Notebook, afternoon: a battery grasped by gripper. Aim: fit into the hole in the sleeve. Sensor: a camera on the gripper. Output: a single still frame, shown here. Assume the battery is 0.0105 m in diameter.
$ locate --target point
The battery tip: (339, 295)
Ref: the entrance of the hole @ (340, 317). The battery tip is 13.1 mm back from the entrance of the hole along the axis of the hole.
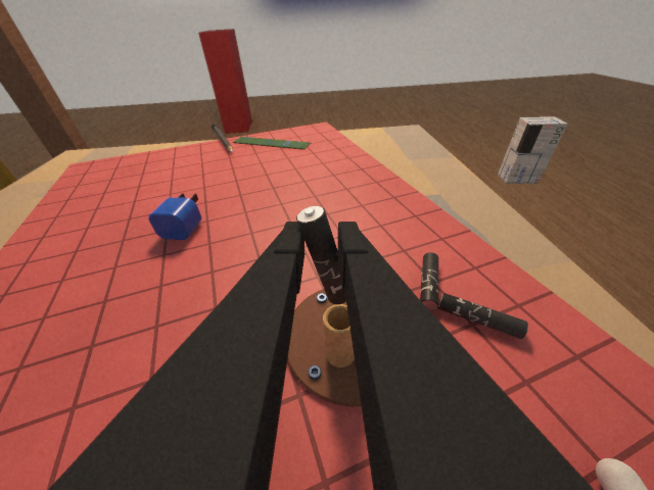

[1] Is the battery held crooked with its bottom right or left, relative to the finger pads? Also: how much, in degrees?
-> 16° right
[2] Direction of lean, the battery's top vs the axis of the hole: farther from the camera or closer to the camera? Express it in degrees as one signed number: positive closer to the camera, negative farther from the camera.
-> -1
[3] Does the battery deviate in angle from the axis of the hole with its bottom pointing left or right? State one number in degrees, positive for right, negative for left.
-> +13
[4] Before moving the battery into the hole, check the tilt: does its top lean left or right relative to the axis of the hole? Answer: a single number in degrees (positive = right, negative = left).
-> -13
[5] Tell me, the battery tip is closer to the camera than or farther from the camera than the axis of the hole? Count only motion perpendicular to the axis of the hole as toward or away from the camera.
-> farther
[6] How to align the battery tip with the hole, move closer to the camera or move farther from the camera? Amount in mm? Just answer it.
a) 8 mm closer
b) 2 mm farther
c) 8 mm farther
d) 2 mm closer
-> d
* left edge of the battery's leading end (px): (328, 297)
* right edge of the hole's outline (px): (353, 317)
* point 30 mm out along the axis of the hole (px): (340, 272)
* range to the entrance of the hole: 13.4 cm
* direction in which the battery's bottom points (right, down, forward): [0.27, 0.76, 0.59]
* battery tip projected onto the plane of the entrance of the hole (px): (339, 313)
